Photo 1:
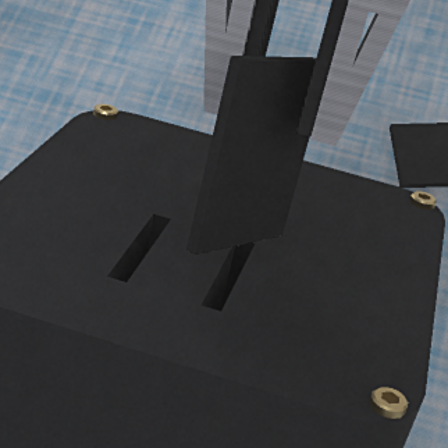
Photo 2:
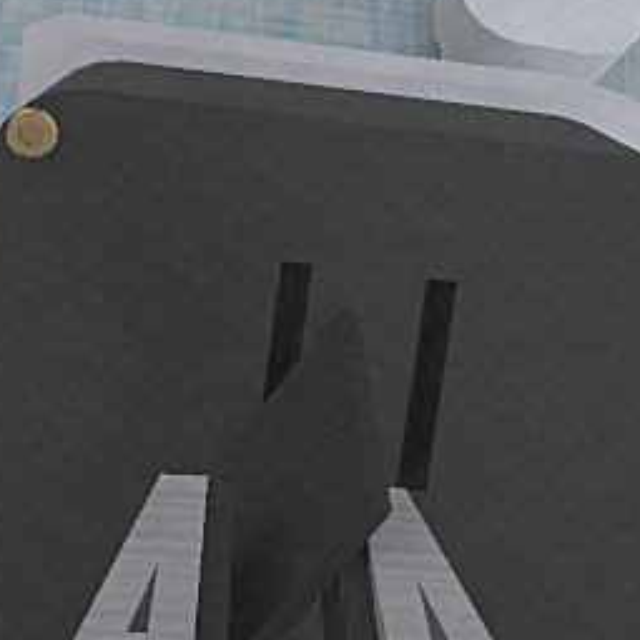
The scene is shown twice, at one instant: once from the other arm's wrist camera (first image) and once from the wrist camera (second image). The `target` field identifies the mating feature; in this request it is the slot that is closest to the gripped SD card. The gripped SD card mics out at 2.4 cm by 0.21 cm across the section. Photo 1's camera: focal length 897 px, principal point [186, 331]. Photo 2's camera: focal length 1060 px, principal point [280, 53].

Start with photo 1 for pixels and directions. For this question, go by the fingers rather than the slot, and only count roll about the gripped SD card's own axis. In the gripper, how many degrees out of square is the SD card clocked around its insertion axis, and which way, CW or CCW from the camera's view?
31° CW
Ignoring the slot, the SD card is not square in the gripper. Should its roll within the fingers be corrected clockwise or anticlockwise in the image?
Anticlockwise
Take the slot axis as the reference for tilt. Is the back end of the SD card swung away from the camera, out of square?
Yes
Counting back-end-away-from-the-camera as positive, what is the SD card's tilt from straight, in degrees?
9 degrees
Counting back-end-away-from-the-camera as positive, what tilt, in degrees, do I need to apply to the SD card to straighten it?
-9 degrees
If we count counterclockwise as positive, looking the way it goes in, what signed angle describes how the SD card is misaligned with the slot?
-28°
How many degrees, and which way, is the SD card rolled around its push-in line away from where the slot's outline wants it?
28° clockwise.
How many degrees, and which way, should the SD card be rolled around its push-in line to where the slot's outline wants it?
28° counterclockwise.
